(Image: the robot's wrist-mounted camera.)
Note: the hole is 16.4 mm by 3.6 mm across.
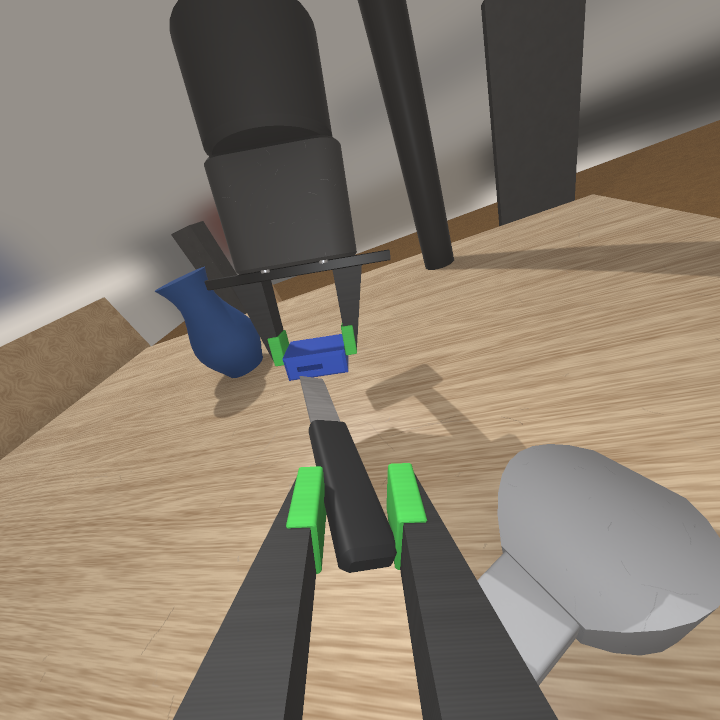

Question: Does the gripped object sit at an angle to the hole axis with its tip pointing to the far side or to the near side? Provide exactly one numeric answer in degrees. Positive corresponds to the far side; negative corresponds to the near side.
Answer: 7

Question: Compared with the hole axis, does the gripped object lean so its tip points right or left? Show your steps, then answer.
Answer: Tip at (311, 377)
50 mm back along its center line: (328, 429)
If it were straight, that would be at (297, 436)
The difference has a component of 28.1 px right
At about 2.33 px/mm, that's 28.1 / 2.33 = 12.1 mm
Its back end leans asin(12.1 / 50) = 14° that way, so its tip points left
Answer: left

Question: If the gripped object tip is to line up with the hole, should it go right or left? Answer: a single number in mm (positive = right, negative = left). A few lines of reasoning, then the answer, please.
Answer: Tip at (311, 377), hole at (309, 367)
Gap along the axis ≈ 12.9 mm
Pushed straight in, it lands at (313, 367)
Its miss has a component of 3.6 px right
Scale that way ≈ 1.6 px/mm
Offset = 3.6 / 1.6 = 2.2 mm
Answer: -2.2

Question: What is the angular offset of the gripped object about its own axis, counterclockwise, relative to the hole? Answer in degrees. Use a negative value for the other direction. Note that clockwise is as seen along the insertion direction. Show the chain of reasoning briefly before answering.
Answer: Across its tip, its midline runs from (299, 376) to (322, 379)
Matched to the hole, that would run from (299, 381) to (322, 374)
So it's rolled about 26° clockwise
Answer: -26

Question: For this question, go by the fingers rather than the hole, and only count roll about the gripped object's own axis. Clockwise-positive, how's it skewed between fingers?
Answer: +18°

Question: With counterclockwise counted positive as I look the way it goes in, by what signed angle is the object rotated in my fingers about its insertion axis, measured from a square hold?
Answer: -18°

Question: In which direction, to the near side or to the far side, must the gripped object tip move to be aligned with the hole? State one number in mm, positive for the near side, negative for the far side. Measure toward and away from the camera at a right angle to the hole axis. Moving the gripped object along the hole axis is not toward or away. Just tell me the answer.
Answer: -0.9

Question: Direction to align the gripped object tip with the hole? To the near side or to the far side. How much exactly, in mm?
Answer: far side, 0.9 mm

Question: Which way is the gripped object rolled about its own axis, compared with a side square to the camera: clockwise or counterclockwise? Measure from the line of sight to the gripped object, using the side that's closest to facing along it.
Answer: clockwise

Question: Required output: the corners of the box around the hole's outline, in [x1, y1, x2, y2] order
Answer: [296, 363, 323, 372]

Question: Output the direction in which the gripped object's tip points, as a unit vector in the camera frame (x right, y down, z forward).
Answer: [-0.30, -0.39, 0.87]
